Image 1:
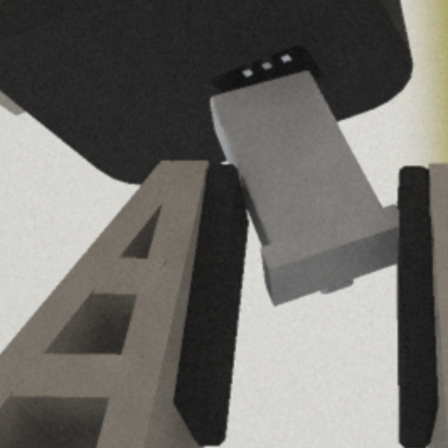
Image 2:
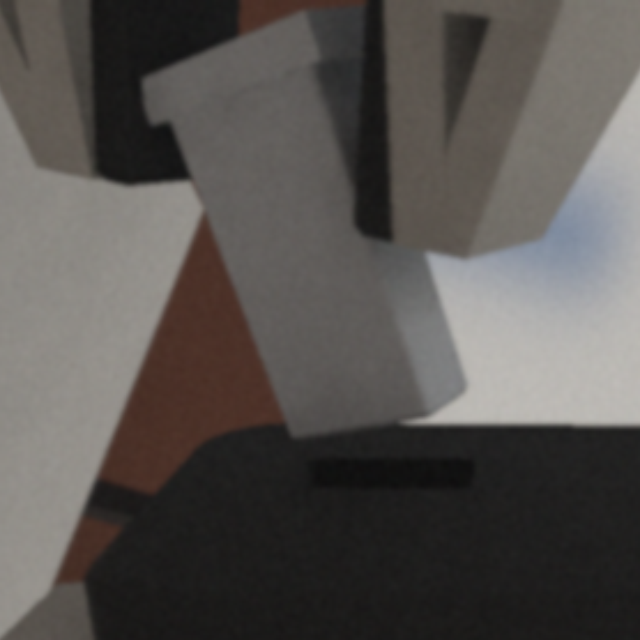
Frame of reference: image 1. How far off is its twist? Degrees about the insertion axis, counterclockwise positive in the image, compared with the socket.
-25
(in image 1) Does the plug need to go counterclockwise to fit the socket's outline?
Yes
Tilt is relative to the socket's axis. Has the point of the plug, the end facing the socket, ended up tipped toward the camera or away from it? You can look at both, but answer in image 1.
Away from it
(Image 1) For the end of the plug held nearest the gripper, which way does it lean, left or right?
right
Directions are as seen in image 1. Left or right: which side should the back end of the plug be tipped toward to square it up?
Left
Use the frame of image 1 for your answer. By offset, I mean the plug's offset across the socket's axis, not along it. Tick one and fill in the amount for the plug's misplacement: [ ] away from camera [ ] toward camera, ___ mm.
Toward camera, 1.2 mm
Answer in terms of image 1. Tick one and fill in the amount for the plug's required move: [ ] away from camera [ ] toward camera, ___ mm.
Away from camera, 1.2 mm
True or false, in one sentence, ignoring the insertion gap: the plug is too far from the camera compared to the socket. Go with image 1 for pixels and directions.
False, it is not too far from the camera.
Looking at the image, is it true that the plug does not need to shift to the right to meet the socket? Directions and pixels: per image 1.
No
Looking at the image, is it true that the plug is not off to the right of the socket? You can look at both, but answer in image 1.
Yes
